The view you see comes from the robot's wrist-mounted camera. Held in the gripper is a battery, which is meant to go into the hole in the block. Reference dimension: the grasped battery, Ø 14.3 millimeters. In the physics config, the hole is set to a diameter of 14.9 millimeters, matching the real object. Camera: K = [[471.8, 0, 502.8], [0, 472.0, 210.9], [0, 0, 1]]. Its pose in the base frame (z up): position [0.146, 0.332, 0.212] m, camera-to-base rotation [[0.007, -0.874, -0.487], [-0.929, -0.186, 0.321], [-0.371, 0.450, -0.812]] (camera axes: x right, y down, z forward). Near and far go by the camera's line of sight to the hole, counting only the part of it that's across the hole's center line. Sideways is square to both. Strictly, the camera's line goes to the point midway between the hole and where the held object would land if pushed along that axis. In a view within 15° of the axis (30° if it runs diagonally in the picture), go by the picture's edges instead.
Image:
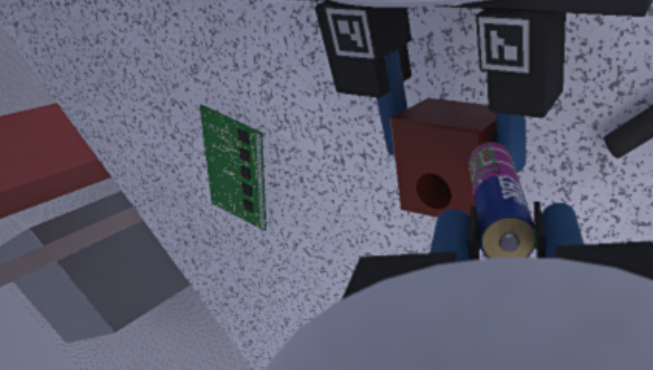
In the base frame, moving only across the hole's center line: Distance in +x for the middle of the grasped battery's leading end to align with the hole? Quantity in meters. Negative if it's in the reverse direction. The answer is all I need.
-0.0171
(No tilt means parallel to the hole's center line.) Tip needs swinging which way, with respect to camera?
Toward the camera.
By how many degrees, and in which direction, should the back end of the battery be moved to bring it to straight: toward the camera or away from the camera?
20°, away from the camera
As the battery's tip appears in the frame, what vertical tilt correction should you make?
Tip tilted down
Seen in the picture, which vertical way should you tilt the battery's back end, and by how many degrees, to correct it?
Up, 19°
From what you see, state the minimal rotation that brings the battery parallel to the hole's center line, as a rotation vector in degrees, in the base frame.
[-28, -1, 0]
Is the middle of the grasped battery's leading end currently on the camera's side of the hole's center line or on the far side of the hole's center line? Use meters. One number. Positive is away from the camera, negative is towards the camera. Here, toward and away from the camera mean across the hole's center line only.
-0.0291
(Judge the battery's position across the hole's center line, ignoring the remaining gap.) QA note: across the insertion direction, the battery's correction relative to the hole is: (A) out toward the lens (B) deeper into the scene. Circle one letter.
B
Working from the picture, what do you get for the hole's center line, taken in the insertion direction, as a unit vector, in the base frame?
[0.00, 0.01, -1.00]
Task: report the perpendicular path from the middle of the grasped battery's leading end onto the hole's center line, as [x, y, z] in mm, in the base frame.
[-17.1, 24.3, 0.3]
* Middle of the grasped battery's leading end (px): (490, 162)
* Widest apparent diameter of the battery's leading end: 43 px
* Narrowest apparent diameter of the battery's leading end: 39 px
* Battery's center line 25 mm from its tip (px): (498, 195)
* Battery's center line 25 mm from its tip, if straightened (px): (457, 193)
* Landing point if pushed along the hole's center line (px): (493, 158)
